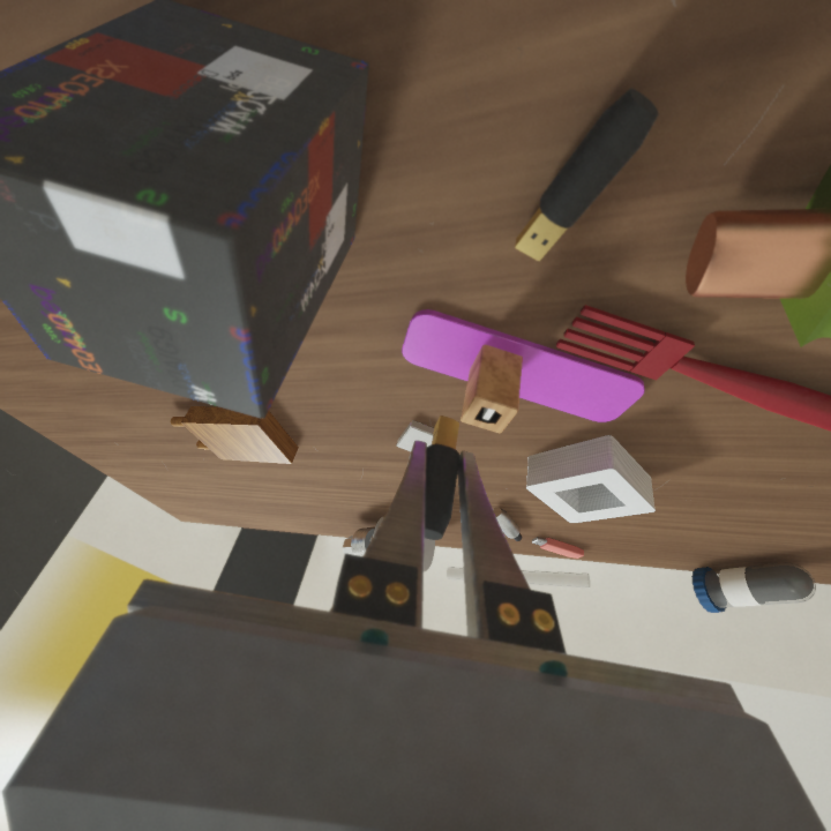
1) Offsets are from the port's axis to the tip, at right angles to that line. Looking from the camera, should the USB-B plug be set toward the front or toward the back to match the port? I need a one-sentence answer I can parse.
It should be set toward the front.
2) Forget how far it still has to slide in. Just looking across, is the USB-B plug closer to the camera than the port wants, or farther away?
farther away
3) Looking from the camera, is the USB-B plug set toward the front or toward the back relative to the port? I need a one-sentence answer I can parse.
It is set toward the back.
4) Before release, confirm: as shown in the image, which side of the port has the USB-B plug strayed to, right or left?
Left
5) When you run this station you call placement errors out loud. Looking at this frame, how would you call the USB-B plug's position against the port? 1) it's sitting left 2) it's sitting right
1
